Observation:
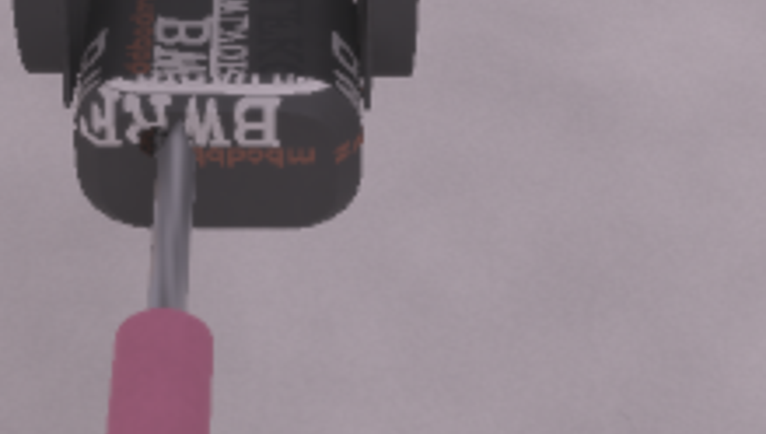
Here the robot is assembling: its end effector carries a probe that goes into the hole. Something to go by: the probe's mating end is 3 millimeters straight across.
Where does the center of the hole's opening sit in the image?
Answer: (158, 141)
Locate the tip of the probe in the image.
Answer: (179, 121)
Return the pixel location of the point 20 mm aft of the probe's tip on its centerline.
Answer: (167, 290)
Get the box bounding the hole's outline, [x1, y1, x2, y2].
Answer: [137, 126, 178, 157]
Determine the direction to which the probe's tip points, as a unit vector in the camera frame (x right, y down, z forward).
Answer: [-0.04, -0.69, 0.72]
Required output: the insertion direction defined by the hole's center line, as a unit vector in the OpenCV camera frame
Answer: [-0.04, -0.69, 0.72]
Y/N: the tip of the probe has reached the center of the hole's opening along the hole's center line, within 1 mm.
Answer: Yes
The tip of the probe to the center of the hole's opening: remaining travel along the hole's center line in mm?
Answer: 0.5 mm
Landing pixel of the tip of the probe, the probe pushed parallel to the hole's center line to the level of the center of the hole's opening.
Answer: (179, 117)
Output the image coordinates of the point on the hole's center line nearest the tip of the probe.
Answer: (157, 145)
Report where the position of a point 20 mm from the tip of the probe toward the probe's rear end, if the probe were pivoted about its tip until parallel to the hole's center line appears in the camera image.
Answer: (167, 290)
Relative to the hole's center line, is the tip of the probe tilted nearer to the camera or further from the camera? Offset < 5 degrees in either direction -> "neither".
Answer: neither
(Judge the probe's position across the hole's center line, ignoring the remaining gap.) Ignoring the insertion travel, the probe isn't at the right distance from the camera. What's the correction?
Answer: Move it farther from the camera.
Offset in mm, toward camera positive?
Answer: 2.8 mm
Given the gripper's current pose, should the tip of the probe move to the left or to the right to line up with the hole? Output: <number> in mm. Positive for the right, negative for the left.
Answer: -1.7
